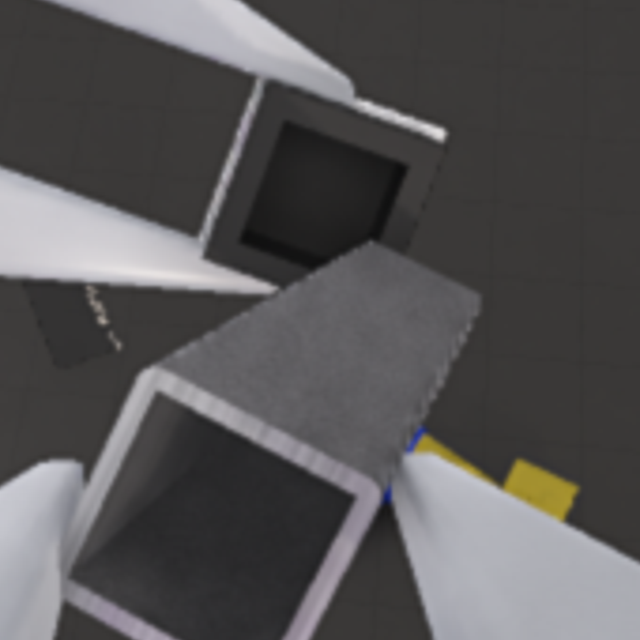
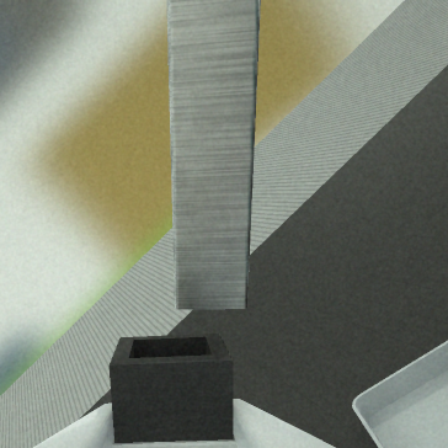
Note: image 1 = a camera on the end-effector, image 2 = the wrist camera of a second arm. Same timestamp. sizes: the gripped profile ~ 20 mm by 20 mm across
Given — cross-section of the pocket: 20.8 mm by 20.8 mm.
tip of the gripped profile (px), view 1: (396, 326)
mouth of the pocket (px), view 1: (323, 204)
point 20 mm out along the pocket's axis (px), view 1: (327, 220)
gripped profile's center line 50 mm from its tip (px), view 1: (349, 378)
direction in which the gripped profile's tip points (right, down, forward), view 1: [0.29, -0.11, 0.95]
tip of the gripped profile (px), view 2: (210, 297)
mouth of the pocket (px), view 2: (169, 346)
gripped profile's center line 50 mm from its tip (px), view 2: (212, 104)
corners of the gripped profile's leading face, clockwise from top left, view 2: (178, 286), (243, 285), (247, 308), (174, 309)
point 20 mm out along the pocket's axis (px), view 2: (166, 271)
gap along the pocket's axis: 0.0105 m
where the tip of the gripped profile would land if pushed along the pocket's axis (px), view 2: (211, 332)
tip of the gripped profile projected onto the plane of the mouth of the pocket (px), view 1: (391, 313)
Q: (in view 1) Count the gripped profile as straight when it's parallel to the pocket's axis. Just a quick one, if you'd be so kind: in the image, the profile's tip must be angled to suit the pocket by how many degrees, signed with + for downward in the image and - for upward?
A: -3°
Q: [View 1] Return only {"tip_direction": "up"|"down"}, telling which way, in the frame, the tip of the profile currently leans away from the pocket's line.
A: {"tip_direction": "down"}
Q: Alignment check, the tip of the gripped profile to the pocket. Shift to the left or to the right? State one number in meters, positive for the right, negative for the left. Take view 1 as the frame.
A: -0.0112
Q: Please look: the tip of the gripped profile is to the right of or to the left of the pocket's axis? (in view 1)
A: right
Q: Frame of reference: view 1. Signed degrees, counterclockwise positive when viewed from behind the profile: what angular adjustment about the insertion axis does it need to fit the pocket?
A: +5
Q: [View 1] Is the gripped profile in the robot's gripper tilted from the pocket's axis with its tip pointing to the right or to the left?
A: right
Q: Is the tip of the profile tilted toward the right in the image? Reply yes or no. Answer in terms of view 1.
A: yes
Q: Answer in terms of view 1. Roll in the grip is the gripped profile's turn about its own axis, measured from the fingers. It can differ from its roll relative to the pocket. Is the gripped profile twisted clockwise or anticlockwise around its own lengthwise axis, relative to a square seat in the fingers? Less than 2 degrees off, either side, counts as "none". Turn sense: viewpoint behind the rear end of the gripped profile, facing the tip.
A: clockwise
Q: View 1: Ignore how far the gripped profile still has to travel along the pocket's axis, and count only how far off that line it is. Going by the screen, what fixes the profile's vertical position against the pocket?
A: Bring it higher
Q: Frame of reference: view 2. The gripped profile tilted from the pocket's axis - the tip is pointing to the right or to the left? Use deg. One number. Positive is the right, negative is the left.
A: -1
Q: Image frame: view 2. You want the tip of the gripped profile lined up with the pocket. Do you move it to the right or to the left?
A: left
